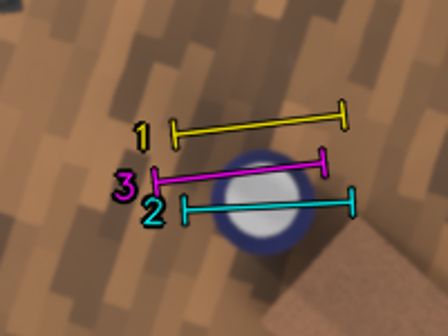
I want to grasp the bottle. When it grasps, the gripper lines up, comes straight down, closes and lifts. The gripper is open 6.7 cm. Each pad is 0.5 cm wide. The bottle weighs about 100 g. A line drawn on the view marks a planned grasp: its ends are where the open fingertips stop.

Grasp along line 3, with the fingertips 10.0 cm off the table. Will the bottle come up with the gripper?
No
